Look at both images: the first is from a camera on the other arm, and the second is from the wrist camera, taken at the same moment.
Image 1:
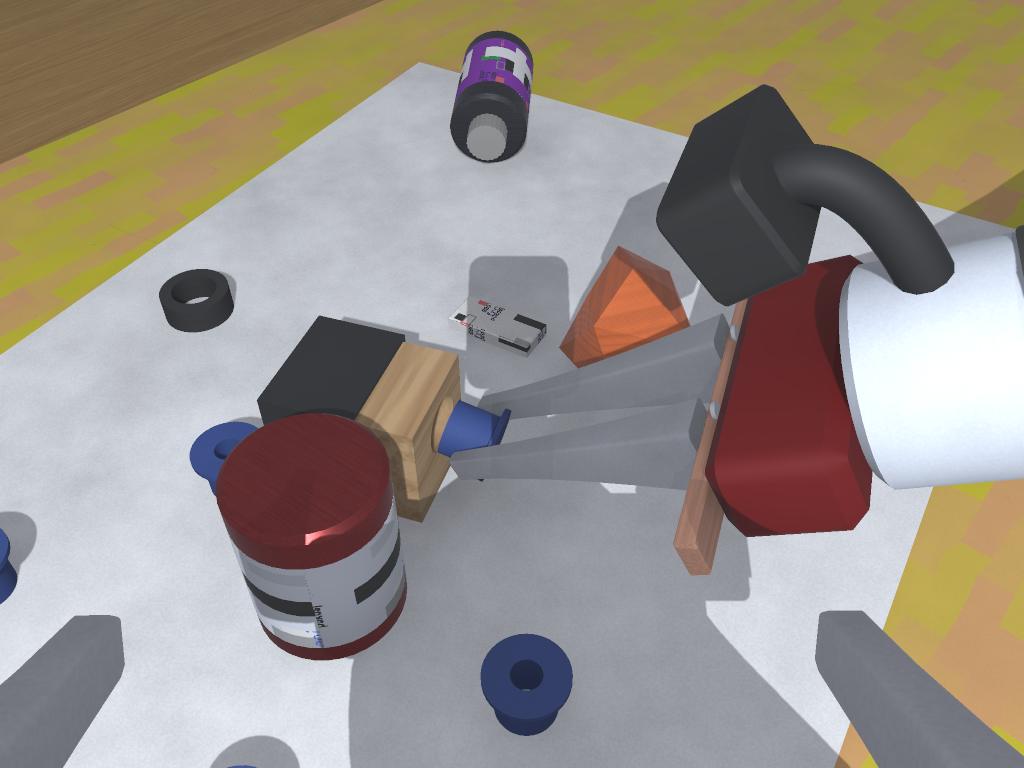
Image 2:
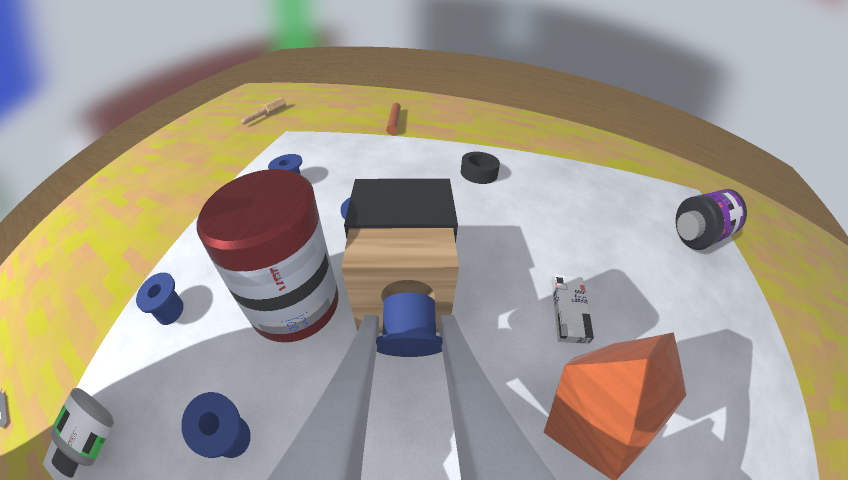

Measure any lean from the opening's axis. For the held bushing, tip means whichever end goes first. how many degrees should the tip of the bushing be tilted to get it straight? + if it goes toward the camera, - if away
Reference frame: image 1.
-9.7°
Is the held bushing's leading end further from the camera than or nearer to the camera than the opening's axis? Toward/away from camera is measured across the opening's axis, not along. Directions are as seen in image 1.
Further
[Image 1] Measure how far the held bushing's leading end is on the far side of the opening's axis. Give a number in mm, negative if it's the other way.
+1.1
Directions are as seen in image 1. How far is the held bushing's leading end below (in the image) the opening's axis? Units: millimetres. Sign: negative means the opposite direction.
+0.3
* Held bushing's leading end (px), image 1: [449, 426]
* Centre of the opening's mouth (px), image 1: [442, 423]
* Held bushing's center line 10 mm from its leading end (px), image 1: [475, 437]
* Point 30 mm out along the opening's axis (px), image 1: [524, 444]
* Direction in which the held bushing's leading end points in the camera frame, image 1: [-0.92, -0.38, 0.07]
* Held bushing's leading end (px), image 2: [409, 303]
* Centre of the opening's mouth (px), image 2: [407, 296]
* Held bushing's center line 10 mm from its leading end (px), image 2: [409, 328]
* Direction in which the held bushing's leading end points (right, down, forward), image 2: [-0.02, -0.82, 0.57]
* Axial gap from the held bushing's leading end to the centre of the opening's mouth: 2.3 mm
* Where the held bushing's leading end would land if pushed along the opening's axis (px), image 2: [409, 298]
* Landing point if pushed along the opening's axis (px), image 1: [442, 424]
